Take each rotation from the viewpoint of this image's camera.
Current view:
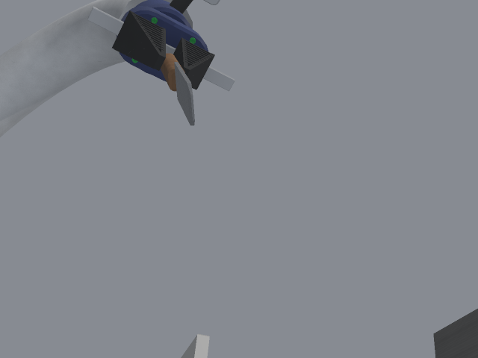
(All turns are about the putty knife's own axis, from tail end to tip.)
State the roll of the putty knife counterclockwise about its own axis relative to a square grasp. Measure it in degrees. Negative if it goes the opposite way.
+32

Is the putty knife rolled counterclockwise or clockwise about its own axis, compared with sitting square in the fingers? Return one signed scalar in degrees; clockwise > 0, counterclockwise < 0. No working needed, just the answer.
-32
